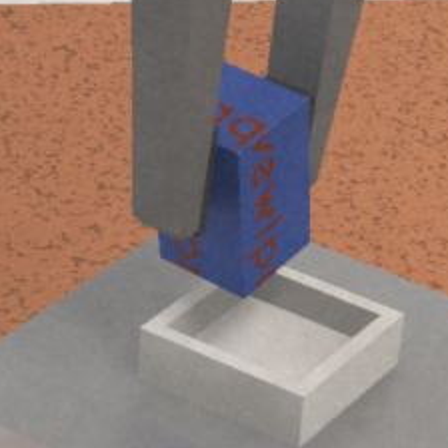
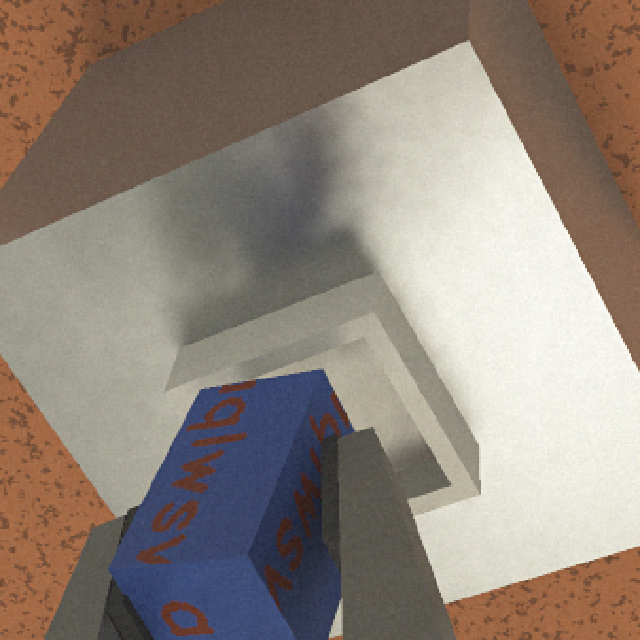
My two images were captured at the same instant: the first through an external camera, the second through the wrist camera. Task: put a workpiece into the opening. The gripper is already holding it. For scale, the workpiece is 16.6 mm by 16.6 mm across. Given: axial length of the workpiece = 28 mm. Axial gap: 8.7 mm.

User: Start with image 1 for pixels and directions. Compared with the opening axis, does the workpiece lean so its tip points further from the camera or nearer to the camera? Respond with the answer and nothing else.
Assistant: further
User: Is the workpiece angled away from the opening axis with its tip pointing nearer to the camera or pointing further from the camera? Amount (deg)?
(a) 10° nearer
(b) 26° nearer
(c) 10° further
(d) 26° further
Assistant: c
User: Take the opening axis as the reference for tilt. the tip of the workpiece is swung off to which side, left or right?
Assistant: right
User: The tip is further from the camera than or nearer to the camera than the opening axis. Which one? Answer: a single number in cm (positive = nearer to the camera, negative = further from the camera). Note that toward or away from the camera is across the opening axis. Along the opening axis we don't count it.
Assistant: -0.56
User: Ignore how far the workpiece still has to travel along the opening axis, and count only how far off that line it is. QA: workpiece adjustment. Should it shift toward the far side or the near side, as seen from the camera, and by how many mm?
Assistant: Near side, 5.6 mm
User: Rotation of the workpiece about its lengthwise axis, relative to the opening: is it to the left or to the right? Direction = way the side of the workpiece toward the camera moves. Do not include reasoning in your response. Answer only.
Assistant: left
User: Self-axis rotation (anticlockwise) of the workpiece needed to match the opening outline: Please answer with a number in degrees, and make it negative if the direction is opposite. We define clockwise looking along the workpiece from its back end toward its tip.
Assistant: 4
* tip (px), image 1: [235, 250]
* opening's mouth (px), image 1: [274, 320]
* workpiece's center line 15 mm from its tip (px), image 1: [231, 173]
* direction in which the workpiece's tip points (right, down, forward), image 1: [0.02, 0.67, 0.74]
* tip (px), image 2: [289, 432]
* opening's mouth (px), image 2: [322, 443]
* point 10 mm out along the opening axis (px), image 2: [313, 497]
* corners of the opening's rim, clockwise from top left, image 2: [192, 401], [364, 337], [451, 485], [283, 540]
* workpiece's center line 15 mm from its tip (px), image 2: [250, 527]
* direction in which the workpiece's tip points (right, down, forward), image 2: [0.29, -0.48, 0.83]
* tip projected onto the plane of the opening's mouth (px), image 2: [298, 387]
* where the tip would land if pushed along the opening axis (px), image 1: [231, 298]
